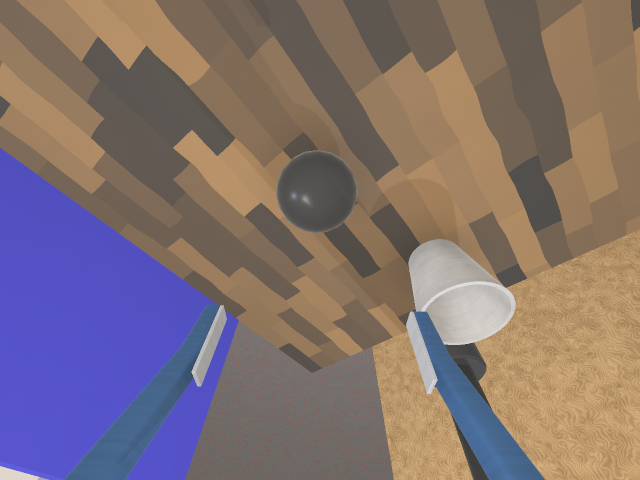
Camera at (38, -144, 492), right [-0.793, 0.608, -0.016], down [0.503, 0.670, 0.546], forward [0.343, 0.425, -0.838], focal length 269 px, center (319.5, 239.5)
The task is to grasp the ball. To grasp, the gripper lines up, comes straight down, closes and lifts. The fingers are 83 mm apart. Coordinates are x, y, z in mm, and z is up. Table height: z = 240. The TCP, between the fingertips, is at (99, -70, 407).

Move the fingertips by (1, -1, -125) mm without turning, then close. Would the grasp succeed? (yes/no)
yes

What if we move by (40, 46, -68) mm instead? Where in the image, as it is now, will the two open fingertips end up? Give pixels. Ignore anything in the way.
(261, 298) and (366, 302)

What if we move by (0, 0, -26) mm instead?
(240, 274) and (395, 280)

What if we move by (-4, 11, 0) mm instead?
(249, 322) and (426, 327)

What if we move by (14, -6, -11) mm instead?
(205, 300) and (372, 305)

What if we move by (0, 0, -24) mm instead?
(240, 276) and (396, 281)

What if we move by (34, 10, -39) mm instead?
(221, 296) and (351, 300)

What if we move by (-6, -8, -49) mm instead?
(246, 235) and (388, 240)

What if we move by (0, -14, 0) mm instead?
(201, 294) and (392, 300)
